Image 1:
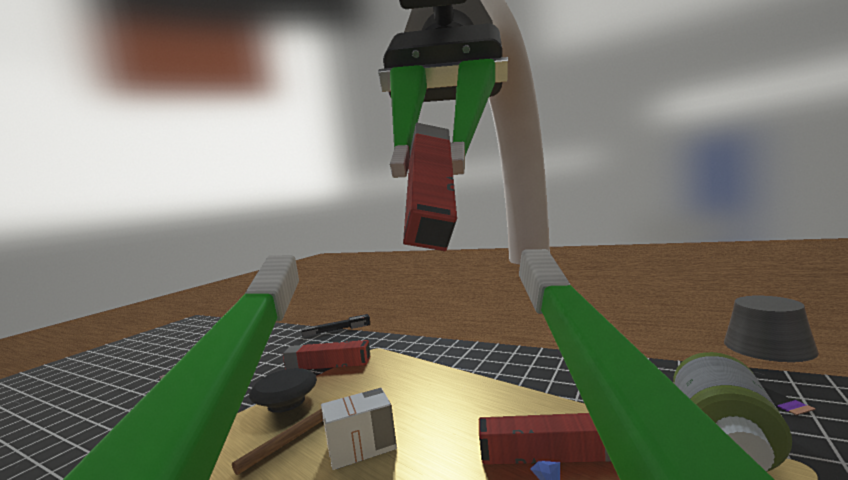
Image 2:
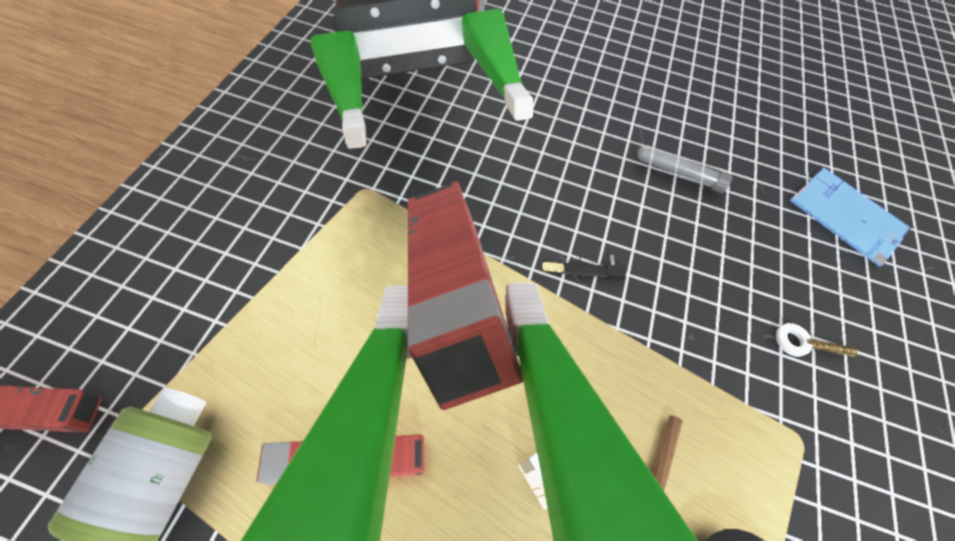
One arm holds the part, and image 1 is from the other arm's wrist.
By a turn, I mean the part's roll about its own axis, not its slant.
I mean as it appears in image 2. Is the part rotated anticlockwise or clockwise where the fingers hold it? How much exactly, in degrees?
19° anticlockwise
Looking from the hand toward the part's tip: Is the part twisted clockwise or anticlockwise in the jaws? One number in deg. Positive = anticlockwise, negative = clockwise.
19
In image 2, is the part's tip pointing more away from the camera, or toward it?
away
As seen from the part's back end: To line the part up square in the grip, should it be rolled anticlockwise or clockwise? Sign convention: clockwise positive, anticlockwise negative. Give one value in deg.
19
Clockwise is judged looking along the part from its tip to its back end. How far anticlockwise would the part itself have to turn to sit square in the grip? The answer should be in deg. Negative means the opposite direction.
19
